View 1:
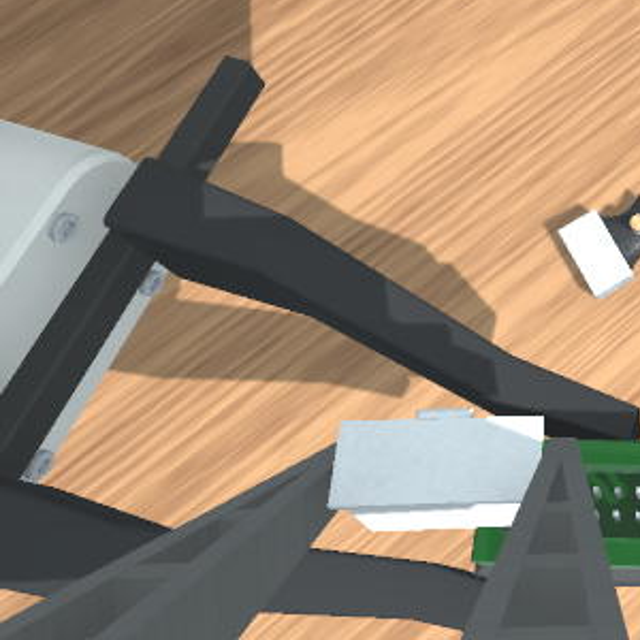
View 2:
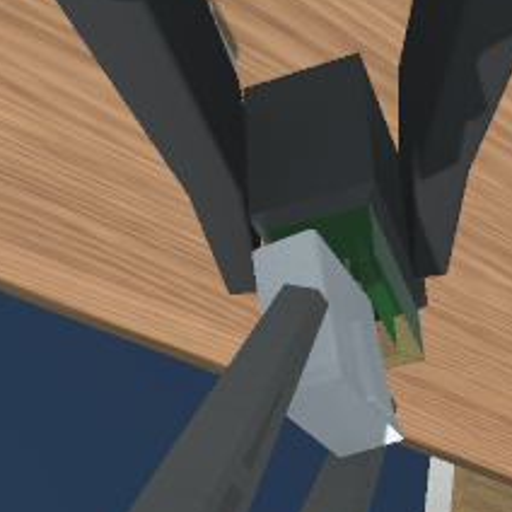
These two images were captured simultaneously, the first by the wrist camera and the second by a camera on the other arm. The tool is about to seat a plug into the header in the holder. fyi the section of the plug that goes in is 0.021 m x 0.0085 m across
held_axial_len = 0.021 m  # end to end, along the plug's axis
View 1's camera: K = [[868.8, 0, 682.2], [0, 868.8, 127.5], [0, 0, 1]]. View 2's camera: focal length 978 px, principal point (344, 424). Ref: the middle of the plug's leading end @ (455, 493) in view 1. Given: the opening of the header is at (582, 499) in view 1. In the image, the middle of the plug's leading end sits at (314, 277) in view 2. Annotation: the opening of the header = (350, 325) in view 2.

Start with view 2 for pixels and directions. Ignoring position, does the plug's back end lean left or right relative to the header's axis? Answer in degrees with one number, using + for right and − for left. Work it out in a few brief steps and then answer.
Leading end at (314, 277)
20 mm back along its center line: (340, 416)
If it were straight, that would be at (325, 411)
The difference has a component of 14.4 px right
At about 8.31 px/mm, that's 14.4 / 8.31 = 1.7 mm
Its back end leans asin(1.7 / 20) = 5° that way, so its leading end points left
Answer: 5
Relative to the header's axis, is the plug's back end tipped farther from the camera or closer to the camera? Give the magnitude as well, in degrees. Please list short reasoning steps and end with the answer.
If it were straight, the plug would be seen about 53° from end-on
It's seen about 58° from end-on
Its back end leans 58 - 53 = 5° farther from the camera, so its leading end points closer to the camera
Answer: 5° farther
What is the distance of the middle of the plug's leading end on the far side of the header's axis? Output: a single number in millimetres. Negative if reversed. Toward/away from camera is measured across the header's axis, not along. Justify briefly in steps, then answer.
Leading end at (314, 277), header at (350, 325)
Gap along the axis ≈ 2.9 mm
Pushed straight in, it lands at (313, 259)
Its miss has a component of 68.8 px closer to the camera
Scale that way ≈ 4.34 px/mm
Offset = 68.8 / 4.34 = 15.9 mm
Answer: -15.9
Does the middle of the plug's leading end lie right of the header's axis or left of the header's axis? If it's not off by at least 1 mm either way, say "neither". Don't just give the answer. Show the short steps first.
Leading end at (314, 277), header at (350, 325)
Gap along the axis ≈ 2.9 mm
Pushed straight in, it lands at (313, 259)
Its miss has a component of 31.2 px left
Scale that way ≈ 7.26 px/mm
Offset = 31.2 / 7.26 = 4.3 mm
Answer: Left
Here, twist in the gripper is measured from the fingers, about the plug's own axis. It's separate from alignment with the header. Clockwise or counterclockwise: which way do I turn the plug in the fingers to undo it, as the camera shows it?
clockwise
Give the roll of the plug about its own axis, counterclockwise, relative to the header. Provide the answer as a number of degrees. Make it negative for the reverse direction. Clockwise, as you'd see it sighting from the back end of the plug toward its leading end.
4
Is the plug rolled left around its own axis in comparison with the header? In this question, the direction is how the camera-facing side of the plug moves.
Yes
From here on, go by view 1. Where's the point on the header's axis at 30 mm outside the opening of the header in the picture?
(558, 465)
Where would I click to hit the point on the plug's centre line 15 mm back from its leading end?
(444, 470)
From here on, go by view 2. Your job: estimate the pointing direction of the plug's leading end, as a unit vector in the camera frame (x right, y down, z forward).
[-0.17, -0.90, 0.39]
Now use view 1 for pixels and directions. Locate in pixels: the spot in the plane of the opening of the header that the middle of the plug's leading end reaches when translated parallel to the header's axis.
(460, 496)
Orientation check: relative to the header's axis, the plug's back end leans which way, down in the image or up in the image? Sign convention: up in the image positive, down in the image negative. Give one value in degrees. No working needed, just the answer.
3
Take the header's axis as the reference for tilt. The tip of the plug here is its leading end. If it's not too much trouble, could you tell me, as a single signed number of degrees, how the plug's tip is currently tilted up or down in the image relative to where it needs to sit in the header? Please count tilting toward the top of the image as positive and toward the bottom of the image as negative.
-3°
